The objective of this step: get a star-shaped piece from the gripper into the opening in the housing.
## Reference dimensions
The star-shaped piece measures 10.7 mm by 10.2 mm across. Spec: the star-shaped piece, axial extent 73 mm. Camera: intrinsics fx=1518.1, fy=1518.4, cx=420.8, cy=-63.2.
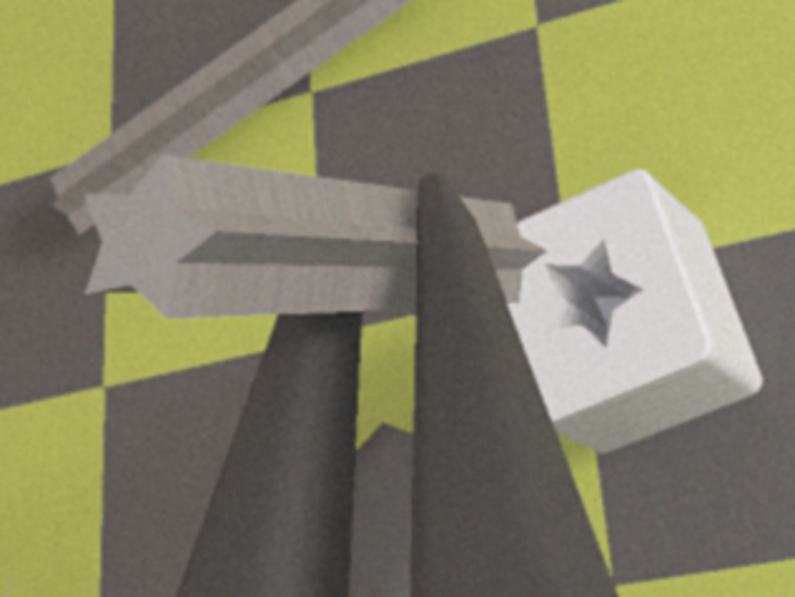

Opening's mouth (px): (588, 293)
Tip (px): (500, 254)
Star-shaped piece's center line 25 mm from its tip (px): (414, 250)
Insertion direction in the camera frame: [0.45, 0.42, 0.79]
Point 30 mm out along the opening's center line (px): (484, 225)
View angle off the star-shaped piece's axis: 19°
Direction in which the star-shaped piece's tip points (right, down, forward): [0.37, 0.20, 0.90]
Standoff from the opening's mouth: 19.2 mm
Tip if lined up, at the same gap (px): (525, 252)
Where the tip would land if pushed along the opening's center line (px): (565, 295)
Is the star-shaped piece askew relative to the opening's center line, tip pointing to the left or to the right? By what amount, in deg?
4° left
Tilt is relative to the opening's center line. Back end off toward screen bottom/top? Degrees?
Toward screen bottom, 14°
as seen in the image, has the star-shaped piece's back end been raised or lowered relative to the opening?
it's been lowered.
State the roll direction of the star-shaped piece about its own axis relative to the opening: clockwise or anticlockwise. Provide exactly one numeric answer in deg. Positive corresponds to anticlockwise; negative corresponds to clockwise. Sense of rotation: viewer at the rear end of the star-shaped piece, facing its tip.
0
